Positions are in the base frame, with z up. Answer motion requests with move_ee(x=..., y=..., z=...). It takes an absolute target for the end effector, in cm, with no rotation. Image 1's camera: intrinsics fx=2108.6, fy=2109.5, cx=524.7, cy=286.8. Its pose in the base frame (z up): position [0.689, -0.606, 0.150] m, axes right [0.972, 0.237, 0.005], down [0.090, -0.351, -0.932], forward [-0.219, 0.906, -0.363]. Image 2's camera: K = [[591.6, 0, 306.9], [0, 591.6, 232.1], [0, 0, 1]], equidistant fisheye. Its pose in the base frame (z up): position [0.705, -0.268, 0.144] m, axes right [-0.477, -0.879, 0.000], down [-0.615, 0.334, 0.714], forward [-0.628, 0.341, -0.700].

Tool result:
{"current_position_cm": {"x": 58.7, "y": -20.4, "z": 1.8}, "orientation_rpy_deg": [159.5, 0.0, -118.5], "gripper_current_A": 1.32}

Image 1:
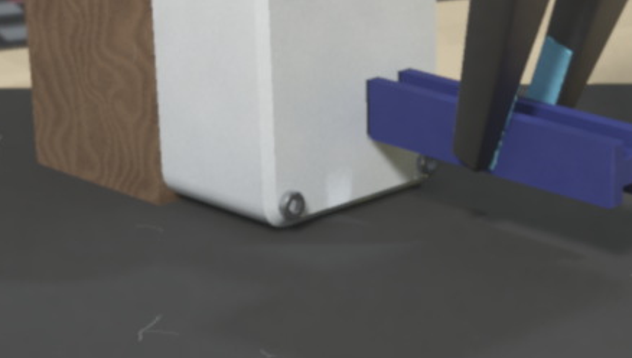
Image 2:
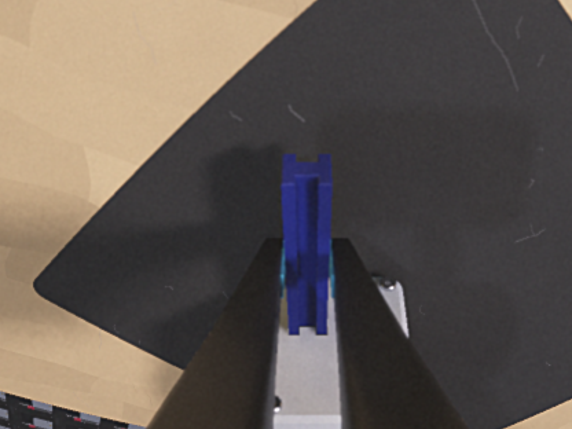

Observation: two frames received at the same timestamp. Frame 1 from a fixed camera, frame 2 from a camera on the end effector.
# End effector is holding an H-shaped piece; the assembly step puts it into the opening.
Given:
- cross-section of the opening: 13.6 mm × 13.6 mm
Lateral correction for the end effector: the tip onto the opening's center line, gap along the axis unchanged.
move_ee(x=58.7, y=-20.4, z=1.8)
